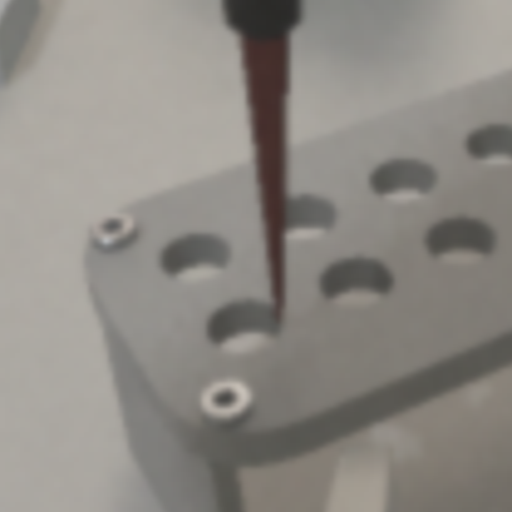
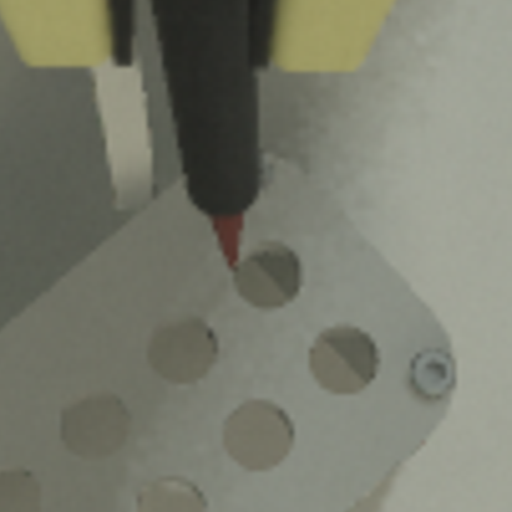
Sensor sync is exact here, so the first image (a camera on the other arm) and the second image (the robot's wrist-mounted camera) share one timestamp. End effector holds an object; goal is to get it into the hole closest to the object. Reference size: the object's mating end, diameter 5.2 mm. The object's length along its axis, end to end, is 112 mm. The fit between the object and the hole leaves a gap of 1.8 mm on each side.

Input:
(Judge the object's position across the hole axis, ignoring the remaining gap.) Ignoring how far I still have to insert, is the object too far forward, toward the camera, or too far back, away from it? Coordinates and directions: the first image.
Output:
It's too far forward.
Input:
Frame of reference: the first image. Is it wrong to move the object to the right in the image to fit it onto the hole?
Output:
Yes
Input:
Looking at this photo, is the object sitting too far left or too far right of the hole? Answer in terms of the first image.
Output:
It's sitting too far right.
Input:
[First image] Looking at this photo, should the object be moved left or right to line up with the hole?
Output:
It should be moved left.
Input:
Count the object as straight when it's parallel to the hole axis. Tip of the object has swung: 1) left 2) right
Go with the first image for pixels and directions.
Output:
1
